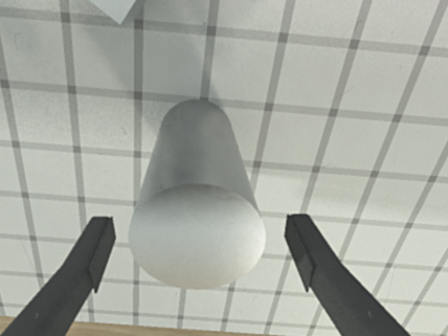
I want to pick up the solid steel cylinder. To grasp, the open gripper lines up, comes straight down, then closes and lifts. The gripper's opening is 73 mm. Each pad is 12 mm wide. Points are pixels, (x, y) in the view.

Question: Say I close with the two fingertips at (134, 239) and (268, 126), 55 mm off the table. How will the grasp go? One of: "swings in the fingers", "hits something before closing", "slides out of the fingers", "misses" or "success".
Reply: success
